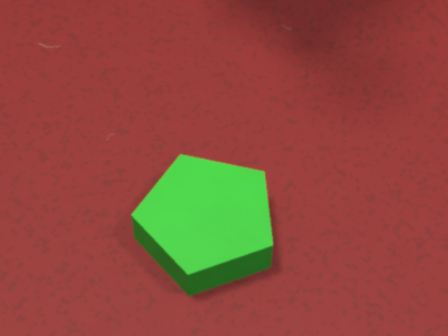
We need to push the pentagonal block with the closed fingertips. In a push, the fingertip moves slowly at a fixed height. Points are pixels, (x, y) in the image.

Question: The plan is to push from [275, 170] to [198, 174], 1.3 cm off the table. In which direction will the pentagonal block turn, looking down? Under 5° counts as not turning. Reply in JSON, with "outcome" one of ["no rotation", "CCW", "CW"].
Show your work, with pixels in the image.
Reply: In the image, it goes mostly left.
The center of mass is at [207, 222].
The push's line passes above the center of mass.
Pushing left, above the center of mass, turns it counterclockwise.
Answer: {"outcome": "CCW"}
